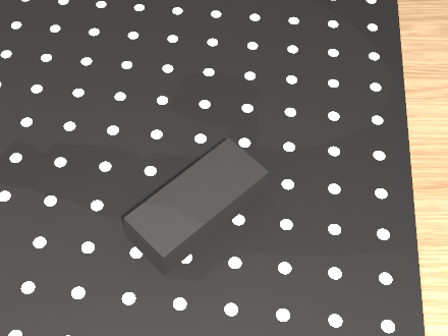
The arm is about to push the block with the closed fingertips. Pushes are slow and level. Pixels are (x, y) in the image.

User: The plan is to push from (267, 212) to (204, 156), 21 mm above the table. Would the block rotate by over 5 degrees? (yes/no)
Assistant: yes
